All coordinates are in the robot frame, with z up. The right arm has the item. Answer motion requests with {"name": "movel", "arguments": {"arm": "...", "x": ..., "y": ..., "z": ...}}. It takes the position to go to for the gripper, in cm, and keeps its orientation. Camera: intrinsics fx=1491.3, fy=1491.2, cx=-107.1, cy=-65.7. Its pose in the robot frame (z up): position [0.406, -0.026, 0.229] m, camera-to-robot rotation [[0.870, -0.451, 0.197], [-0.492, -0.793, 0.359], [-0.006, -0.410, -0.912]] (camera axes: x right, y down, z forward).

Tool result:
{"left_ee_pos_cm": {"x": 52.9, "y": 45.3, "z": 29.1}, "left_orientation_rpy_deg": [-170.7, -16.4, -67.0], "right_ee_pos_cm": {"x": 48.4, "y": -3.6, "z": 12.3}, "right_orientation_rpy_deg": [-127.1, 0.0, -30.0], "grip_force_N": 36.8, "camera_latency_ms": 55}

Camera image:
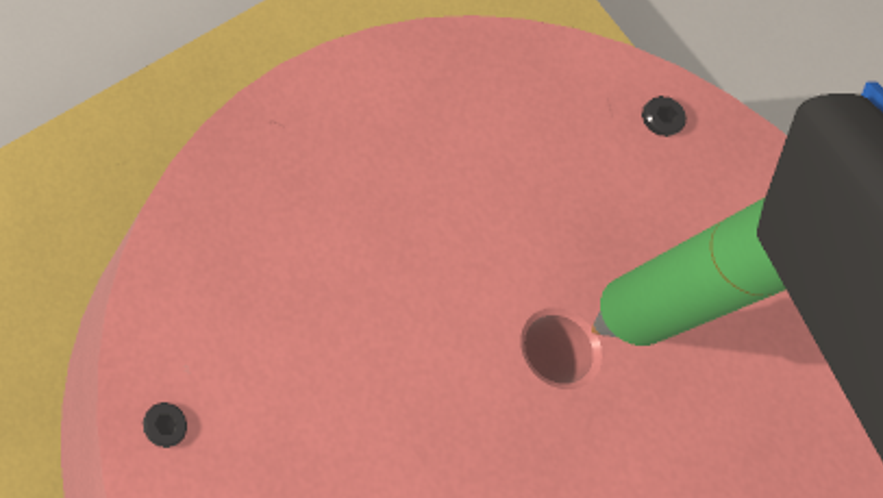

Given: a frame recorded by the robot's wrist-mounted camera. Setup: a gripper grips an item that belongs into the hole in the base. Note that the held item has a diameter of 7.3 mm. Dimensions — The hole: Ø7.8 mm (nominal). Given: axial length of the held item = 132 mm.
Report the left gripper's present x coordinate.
52.9 cm
